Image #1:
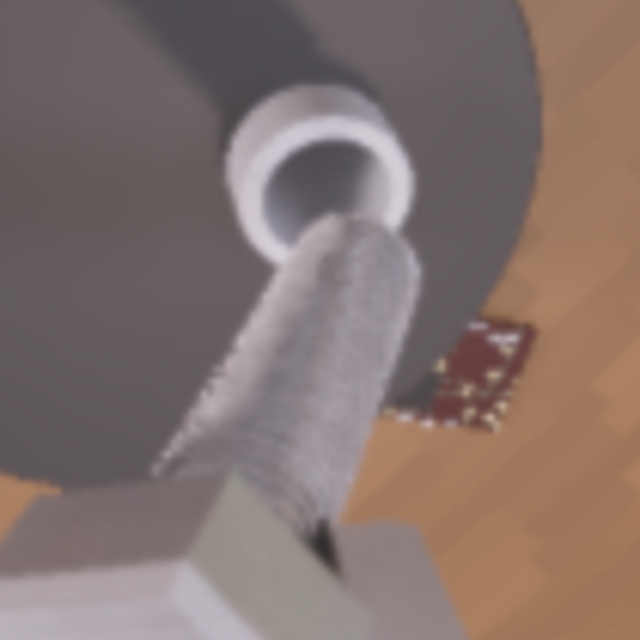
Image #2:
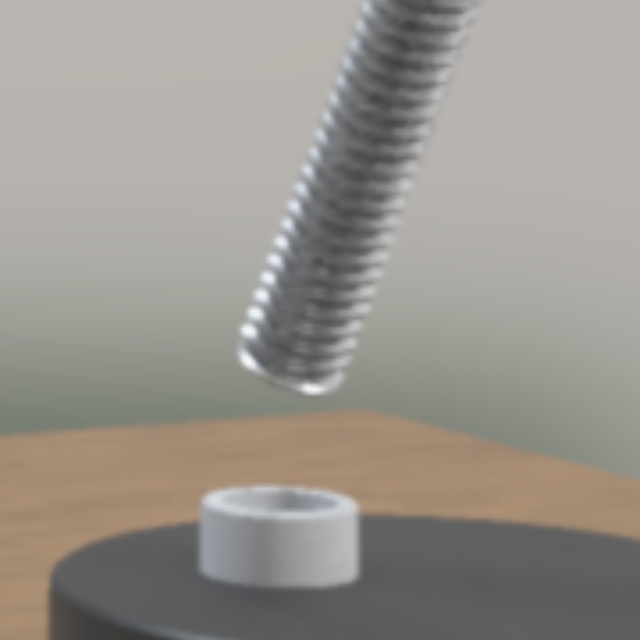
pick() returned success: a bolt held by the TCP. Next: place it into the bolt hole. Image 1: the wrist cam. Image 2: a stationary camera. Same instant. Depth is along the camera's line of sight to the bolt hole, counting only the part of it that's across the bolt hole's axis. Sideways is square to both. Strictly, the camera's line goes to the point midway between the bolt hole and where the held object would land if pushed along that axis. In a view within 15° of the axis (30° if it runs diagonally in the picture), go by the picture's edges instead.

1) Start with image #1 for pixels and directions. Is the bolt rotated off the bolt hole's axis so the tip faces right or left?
right
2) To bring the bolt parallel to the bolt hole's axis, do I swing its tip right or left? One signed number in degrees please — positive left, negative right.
14
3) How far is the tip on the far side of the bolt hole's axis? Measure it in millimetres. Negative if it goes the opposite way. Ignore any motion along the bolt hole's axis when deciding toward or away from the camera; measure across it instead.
0
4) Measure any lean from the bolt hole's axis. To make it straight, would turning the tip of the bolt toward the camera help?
Yes
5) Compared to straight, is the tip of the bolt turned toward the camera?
No
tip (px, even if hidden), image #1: (353, 276)
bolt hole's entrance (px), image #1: (327, 197)
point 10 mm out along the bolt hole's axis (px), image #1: (344, 236)
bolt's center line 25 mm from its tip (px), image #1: (319, 348)
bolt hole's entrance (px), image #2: (279, 501)
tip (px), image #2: (287, 368)
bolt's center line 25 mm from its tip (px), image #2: (342, 216)
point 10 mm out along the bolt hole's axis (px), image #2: (281, 431)
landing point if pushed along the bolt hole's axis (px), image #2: (285, 501)
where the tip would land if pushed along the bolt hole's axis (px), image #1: (321, 200)
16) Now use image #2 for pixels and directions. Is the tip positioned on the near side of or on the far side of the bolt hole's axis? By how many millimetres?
0 mm
